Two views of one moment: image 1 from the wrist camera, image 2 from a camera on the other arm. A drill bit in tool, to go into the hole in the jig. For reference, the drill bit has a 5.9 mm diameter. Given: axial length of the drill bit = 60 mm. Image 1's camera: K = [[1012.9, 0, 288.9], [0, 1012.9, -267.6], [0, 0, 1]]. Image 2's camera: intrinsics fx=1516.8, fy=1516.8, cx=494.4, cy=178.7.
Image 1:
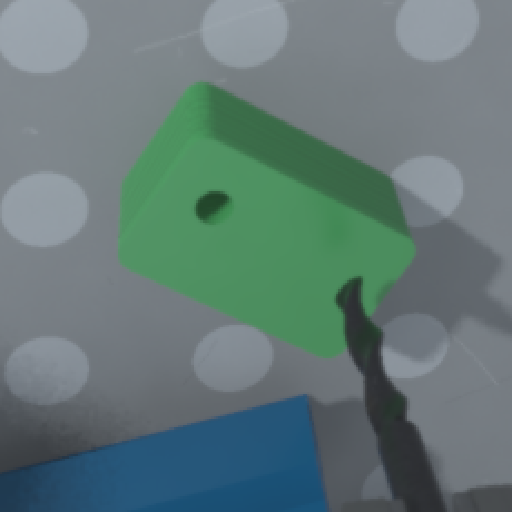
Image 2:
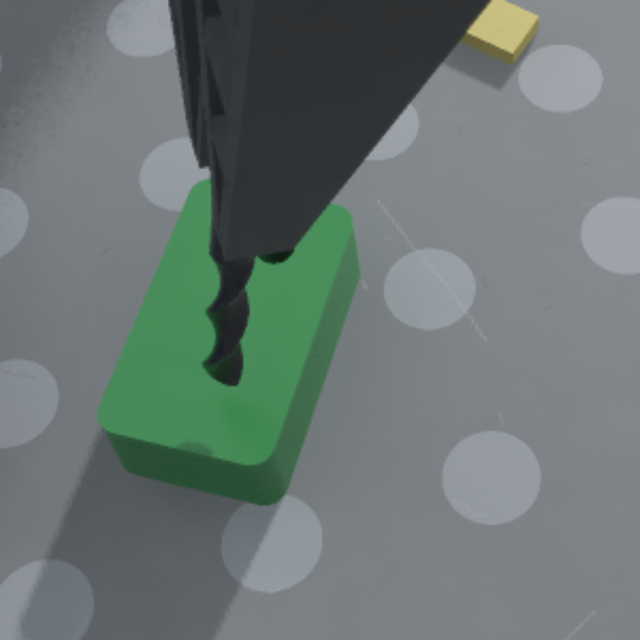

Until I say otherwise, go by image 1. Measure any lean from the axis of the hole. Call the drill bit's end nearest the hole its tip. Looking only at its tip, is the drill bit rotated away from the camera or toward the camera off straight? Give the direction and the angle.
Away from the camera, 11°
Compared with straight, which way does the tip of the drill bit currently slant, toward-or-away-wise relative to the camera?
Away from the camera
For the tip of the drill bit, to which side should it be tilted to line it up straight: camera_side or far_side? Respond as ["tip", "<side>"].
["tip", "camera_side"]
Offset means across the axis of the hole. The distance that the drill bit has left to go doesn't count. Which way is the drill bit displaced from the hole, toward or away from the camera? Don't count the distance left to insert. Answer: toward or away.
away
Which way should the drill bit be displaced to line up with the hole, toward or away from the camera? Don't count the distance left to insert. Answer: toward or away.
toward
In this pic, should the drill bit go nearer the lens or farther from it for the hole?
Nearer
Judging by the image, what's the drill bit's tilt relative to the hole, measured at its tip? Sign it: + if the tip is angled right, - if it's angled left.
-2°
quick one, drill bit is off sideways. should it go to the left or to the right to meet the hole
to the left
